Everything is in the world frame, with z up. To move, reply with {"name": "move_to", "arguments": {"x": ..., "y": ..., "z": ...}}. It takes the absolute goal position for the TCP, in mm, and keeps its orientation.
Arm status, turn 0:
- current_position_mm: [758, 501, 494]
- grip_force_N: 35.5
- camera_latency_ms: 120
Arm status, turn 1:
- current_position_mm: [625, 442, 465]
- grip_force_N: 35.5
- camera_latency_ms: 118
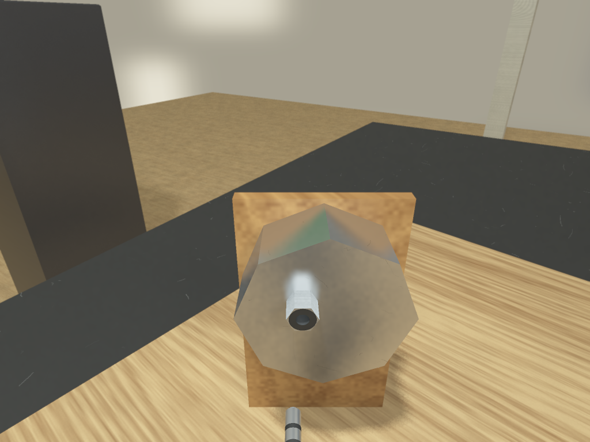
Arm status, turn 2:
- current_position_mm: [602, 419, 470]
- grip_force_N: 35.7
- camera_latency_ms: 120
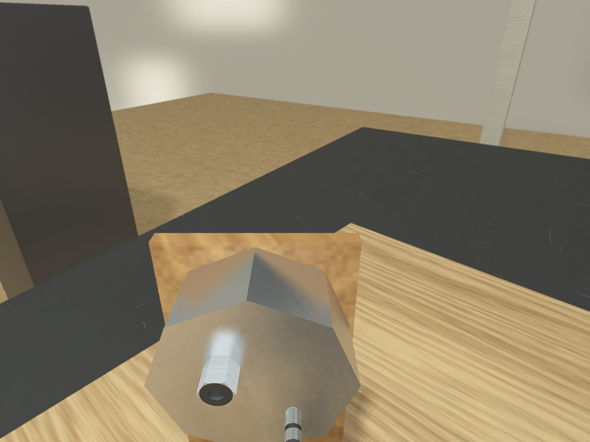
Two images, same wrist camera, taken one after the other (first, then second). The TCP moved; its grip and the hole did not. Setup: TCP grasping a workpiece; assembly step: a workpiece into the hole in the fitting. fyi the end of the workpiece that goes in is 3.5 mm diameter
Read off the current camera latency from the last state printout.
120 ms
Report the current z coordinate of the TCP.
470
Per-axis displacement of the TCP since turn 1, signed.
[-23, -23, 5]
